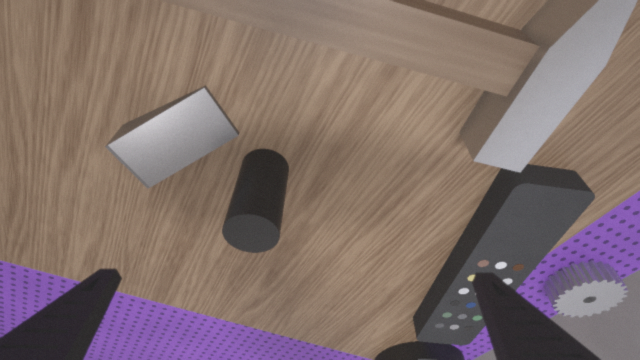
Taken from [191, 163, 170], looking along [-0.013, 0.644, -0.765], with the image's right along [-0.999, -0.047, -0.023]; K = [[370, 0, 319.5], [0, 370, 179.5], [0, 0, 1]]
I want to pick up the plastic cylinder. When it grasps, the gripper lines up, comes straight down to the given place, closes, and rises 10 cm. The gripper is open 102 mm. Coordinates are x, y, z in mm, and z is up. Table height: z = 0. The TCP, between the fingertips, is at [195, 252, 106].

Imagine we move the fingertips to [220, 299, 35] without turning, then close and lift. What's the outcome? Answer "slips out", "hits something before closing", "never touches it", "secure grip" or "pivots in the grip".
secure grip

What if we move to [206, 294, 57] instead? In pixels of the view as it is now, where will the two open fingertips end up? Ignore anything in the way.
[169, 237] and [388, 238]

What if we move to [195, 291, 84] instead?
[172, 283] and [426, 286]
